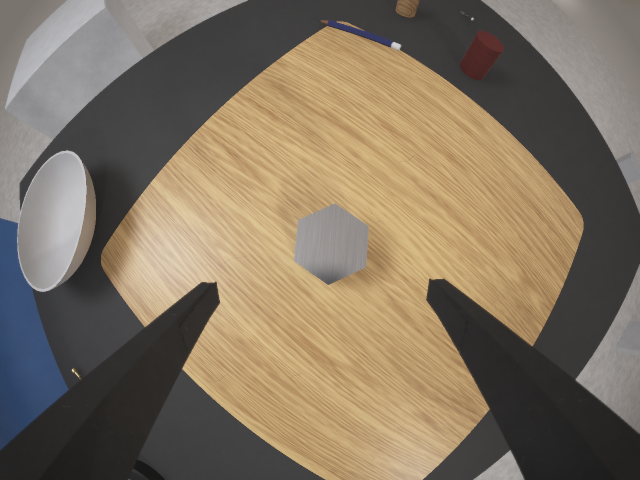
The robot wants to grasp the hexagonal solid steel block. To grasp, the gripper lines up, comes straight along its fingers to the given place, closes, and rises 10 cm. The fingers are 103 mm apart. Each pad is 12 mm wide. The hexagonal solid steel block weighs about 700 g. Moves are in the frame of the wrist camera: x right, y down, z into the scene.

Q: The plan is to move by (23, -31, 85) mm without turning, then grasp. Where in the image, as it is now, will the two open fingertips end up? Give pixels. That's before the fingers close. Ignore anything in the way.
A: (284, 233) and (413, 231)

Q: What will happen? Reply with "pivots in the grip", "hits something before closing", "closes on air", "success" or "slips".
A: success
